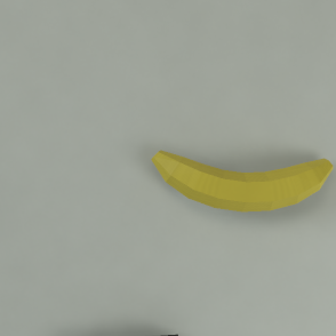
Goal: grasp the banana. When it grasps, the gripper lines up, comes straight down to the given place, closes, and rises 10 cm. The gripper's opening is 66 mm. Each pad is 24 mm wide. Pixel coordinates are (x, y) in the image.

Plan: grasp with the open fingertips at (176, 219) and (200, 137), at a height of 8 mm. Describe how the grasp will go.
It's held firmly, and lifts cleanly.
